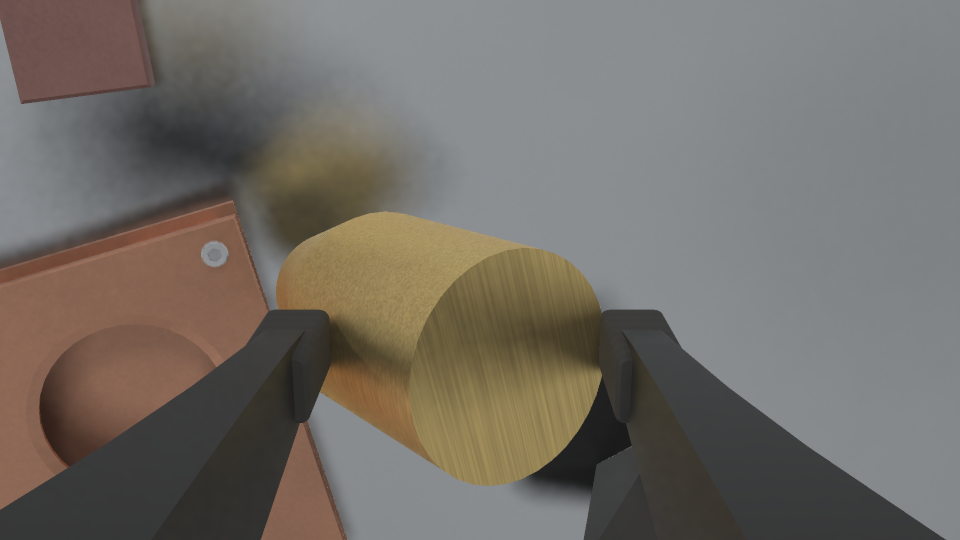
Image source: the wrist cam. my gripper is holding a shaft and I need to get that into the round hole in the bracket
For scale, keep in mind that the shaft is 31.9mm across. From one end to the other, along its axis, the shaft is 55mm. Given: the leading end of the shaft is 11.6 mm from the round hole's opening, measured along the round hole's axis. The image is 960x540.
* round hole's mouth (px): (134, 410)
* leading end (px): (326, 287)
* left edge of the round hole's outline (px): (38, 419)
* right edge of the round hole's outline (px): (226, 402)
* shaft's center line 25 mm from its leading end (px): (398, 318)
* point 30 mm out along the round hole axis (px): (120, 484)
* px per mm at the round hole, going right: 5.8
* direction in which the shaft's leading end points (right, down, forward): [-0.57, -0.18, 0.80]
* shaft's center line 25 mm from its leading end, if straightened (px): (345, 330)

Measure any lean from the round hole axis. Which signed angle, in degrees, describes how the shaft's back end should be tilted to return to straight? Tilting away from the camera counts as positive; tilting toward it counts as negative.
+2°

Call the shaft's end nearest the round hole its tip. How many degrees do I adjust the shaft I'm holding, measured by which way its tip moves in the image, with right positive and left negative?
20°

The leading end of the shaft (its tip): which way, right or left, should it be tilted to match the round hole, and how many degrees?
Right, 20°

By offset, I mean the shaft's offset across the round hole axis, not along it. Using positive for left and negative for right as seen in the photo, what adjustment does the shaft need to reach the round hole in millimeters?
+35 mm

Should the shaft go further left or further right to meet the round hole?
left

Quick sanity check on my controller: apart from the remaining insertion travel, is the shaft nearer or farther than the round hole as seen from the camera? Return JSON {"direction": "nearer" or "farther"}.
{"direction": "nearer"}

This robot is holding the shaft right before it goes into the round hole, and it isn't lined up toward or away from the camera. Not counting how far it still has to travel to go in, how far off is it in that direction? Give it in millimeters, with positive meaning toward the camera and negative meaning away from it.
+25 mm
